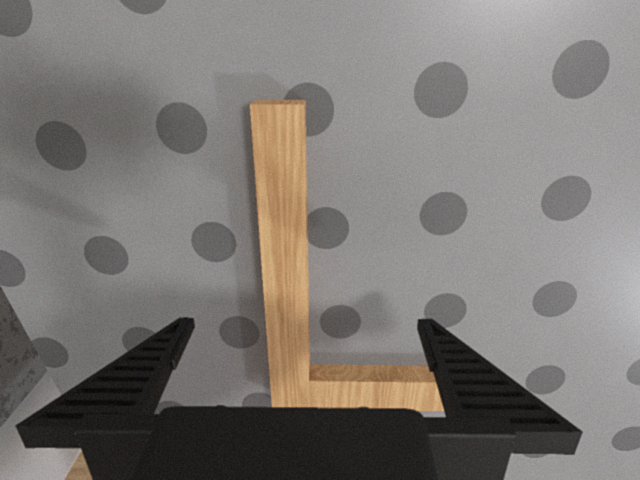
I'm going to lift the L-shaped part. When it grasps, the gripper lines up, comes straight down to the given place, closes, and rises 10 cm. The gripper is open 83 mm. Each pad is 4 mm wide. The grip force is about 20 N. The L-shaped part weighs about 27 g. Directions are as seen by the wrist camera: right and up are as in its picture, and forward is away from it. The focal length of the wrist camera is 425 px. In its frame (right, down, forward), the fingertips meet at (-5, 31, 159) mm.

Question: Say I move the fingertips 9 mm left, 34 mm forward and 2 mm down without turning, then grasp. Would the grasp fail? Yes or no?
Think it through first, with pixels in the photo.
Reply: Open fingertips: (197, 312) and (380, 313)
Their height above the table: 5 mm
Way in: clear.
The fingers overlap it by 7 mm from their tips.
Width at the pads: 17 mm
Once gripped, the pads press on it head-on.
Weight: about 27 g
Center of mass: (319, 316), 14 mm horizontally from the middle of where it's gripped
The pads can hold that.
Answer: No

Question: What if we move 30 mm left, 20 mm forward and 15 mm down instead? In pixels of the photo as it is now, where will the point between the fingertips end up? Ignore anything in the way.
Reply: (235, 349)

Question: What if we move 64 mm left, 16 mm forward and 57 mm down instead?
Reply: (151, 454)
